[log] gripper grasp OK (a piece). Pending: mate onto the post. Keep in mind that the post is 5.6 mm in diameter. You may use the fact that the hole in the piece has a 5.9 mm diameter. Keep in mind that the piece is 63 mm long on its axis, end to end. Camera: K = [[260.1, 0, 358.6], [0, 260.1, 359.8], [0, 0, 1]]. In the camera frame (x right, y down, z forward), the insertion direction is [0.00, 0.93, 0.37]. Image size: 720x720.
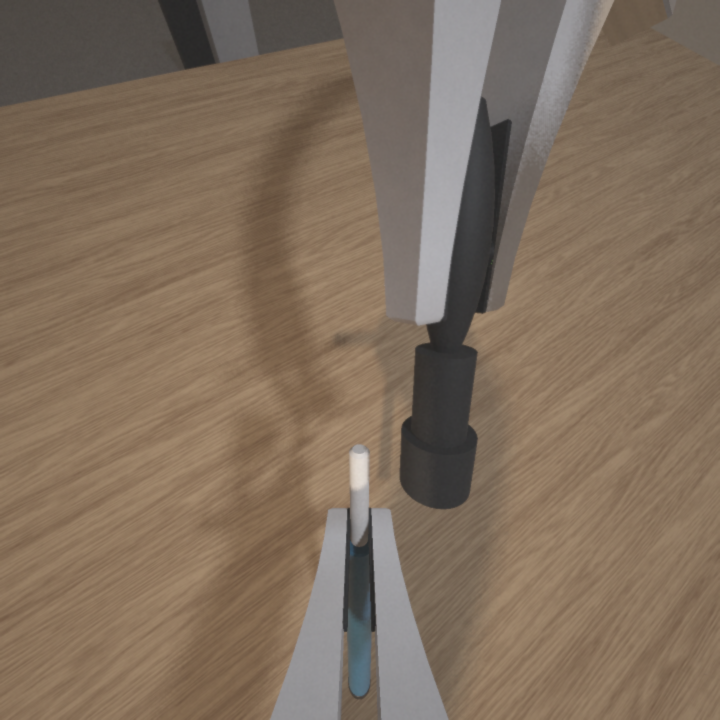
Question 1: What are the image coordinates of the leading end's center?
(433, 481)

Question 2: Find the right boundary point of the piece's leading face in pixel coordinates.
(469, 484)

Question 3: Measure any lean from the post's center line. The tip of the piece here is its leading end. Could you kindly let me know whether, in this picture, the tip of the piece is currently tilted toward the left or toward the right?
The tip is tilted toward the right.

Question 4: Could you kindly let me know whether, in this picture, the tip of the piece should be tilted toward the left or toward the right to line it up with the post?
The tip should be tilted toward the left.

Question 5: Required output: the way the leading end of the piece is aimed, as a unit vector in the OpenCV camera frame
[0.02, 0.95, 0.32]

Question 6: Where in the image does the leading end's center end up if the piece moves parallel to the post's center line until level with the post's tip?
(431, 494)

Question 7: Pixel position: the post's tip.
(359, 449)

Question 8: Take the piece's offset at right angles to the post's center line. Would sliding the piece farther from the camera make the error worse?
No

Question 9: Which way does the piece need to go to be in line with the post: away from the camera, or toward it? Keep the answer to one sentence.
It needs to go away from the camera.

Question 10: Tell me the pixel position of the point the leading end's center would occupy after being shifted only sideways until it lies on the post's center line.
(359, 437)

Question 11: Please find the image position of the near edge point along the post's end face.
(358, 453)

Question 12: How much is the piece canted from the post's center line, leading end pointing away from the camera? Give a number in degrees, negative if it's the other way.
-3

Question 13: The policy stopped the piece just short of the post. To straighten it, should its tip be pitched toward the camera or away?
Its tip should be pitched away from the camera.

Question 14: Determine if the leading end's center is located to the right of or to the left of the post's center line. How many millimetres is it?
18 mm right

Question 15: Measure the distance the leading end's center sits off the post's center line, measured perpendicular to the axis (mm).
21
